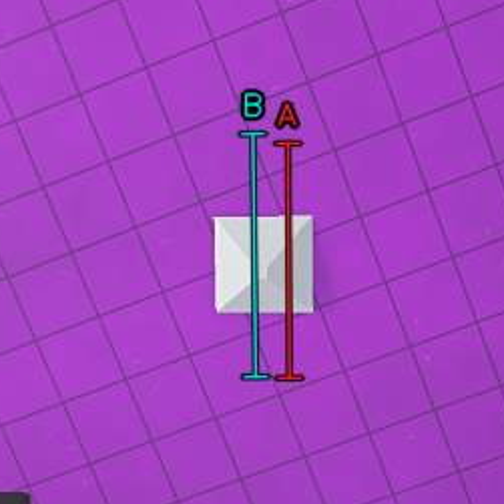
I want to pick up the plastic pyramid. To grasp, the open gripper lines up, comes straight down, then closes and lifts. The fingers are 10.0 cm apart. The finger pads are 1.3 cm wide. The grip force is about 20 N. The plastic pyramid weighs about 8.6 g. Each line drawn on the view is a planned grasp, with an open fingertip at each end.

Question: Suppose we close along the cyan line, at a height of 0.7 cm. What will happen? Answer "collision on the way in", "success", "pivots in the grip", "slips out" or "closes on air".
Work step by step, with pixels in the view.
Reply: Open fingertips: (252, 133) and (255, 376)
Way in: clear.
The fingers overlap it by 0.8 cm from their tips.
They meet a corner or a slope.
That's too steep for friction to hold.
Answer: slips out
